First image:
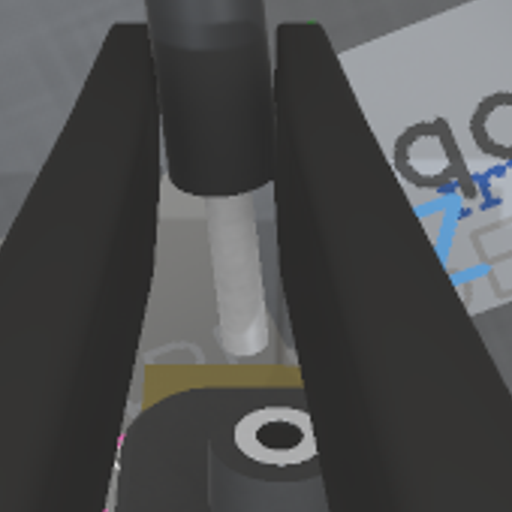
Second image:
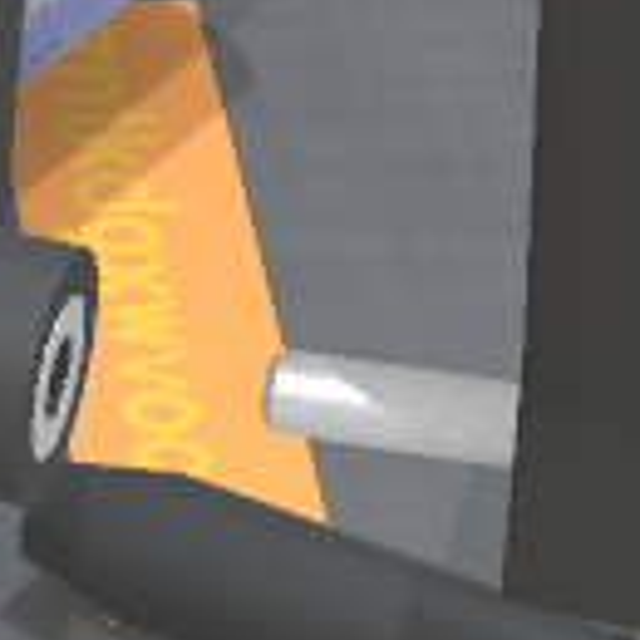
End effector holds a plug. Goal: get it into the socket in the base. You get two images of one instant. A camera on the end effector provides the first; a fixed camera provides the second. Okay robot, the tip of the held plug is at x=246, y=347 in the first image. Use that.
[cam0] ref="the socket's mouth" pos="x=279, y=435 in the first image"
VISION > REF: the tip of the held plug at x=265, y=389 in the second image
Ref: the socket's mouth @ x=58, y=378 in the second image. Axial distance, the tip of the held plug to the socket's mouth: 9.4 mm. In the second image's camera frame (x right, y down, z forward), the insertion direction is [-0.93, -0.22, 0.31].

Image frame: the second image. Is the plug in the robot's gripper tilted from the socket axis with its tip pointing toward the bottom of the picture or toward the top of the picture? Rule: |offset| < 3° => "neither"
down
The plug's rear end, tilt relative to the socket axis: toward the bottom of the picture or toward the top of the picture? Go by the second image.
up
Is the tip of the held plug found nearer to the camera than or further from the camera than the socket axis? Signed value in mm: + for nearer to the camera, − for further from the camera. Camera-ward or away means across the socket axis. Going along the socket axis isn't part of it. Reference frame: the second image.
-2.5
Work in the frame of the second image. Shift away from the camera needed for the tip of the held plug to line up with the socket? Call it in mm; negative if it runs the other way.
-2.5
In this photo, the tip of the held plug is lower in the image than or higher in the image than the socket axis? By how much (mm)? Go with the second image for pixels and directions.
higher, 1.7 mm
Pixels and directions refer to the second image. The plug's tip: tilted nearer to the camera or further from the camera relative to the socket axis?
nearer
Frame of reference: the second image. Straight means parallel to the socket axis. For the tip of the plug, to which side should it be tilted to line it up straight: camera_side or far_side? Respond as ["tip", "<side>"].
["tip", "far_side"]
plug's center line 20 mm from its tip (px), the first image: x=222, y=147
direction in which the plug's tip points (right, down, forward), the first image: [0.11, 0.91, 0.41]
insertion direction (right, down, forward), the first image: [0.00, 0.92, 0.39]
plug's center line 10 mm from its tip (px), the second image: x=475, y=419
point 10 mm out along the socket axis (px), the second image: x=261, y=424
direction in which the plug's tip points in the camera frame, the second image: [-0.96, -0.15, 0.23]
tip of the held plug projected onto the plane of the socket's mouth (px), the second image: x=76, y=346
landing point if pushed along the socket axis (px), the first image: x=245, y=435
